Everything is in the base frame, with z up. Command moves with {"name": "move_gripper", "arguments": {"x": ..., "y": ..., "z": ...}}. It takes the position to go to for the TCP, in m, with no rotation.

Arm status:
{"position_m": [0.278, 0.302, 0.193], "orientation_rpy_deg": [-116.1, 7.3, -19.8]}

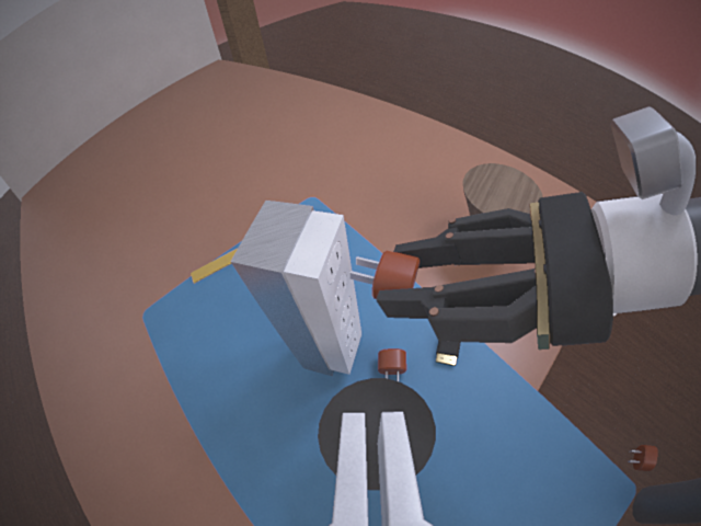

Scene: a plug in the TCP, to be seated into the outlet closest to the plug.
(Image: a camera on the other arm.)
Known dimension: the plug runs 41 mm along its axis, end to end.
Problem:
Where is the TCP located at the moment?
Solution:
[0.278, 0.302, 0.193]
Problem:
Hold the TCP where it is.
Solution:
{"name": "move_gripper", "arguments": {"x": 0.278, "y": 0.302, "z": 0.193}}
